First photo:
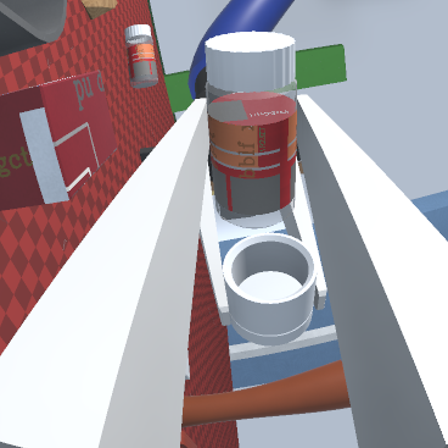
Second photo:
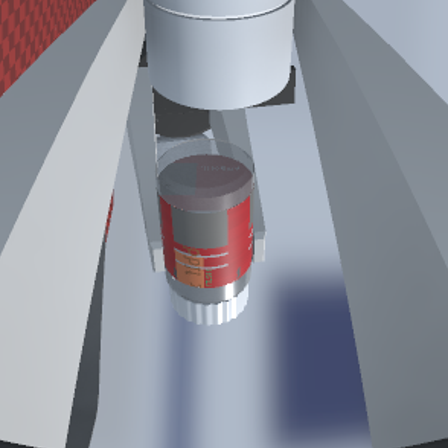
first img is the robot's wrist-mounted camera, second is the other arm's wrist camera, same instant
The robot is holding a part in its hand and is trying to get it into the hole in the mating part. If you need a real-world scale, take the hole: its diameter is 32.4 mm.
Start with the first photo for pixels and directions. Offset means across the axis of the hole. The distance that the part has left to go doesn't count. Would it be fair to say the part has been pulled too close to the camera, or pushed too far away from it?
pushed

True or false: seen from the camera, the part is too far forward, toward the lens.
False

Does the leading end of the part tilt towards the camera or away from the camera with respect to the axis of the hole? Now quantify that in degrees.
Towards, 5 degrees

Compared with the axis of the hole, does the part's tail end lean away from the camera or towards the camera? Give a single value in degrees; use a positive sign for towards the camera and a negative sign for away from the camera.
-5
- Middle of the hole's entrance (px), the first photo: (270, 265)
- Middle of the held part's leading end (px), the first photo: (255, 207)
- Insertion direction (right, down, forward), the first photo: [0.01, 0.86, 0.51]
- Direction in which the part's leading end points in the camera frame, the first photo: [0.01, 0.90, 0.43]
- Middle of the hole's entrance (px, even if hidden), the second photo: (219, 70)
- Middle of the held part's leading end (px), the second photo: (204, 161)
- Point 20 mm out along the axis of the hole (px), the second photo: (219, 127)
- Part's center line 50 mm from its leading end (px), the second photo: (208, 273)
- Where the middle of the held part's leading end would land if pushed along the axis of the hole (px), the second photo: (203, 80)
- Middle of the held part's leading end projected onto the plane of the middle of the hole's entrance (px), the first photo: (257, 257)

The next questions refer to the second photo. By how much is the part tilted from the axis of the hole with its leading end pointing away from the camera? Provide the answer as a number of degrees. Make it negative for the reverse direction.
5

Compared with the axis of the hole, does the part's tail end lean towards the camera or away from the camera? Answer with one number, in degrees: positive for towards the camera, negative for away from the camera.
5
